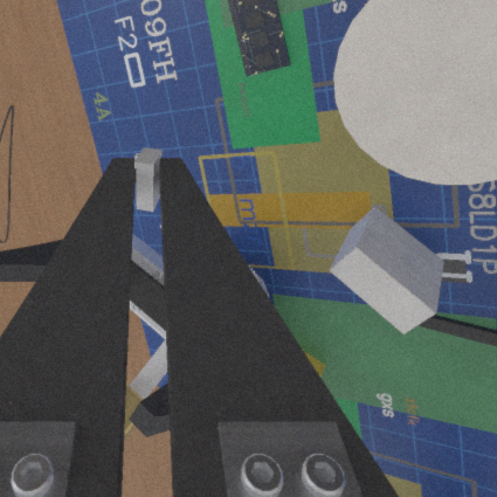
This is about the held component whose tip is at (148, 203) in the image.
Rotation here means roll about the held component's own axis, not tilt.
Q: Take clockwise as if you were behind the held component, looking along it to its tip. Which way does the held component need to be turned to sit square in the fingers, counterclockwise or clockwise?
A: Counterclockwise
